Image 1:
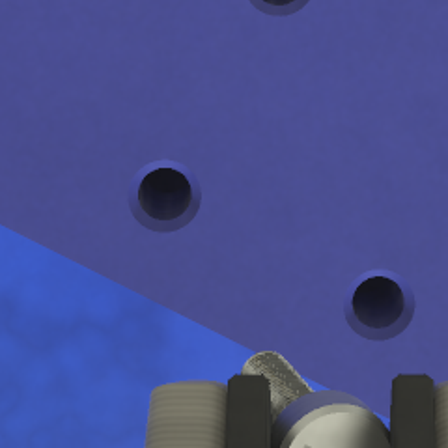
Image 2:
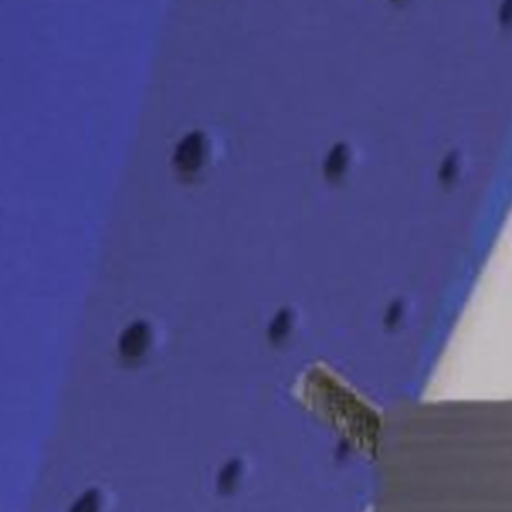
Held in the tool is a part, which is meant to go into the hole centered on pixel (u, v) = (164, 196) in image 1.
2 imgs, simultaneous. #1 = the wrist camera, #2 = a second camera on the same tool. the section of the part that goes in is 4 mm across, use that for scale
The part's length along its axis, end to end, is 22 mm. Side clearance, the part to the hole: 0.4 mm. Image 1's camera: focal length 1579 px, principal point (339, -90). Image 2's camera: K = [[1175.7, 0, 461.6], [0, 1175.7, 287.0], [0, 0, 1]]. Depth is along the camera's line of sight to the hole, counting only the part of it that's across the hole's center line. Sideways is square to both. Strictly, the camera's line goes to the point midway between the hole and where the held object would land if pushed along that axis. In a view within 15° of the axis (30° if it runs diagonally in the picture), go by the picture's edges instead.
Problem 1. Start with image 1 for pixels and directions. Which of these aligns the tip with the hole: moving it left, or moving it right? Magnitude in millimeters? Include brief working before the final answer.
Tip at (265, 377), hole at (164, 196)
Gap along the axis ≈ 25.1 mm
Pushed straight in, it lands at (254, 284)
Its miss has a component of 89.5 px right
Scale that way ≈ 11.39 px/mm
Offset = 89.5 / 11.39 = 7.9 mm
Answer: 7.9 mm left
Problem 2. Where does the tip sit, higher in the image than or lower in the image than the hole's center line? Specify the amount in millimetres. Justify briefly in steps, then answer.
Tip at (265, 377), hole at (164, 196)
Gap along the axis ≈ 25.1 mm
Pushed straight in, it lands at (254, 284)
Its miss has a component of 89.8 px down in the image
Scale that way ≈ 11.26 px/mm
Offset = 89.8 / 11.26 = 8.0 mm
Answer: 8.0 mm lower
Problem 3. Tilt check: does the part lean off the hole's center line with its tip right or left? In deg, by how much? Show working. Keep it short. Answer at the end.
Tip at (265, 377)
10 mm back along its center line: (295, 416)
If it were straight, that would be at (271, 427)
The difference has a component of 24.8 px right
At about 15.07 px/mm, that's 24.8 / 15.07 = 1.6 mm
Its tail end leans asin(1.6 / 10) = 9° that way, so its tip points left
Answer: 9° left
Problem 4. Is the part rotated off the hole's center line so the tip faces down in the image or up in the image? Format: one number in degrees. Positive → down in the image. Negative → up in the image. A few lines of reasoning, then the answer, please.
Tip at (265, 377)
10 mm back along its center line: (295, 416)
If it were straight, that would be at (271, 427)
The difference has a component of 9.6 px up in the image
At about 14.89 px/mm, that's 9.6 / 14.89 = 0.6 mm
Its tail end leans asin(0.6 / 10) = 3° that way, so its tip points down in the image
Answer: 3
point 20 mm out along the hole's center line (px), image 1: (157, 253)
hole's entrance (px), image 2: (198, 155)
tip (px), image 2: (308, 378)
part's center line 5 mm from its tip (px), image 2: (348, 411)
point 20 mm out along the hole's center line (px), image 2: (332, 245)
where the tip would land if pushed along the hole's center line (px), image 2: (143, 252)
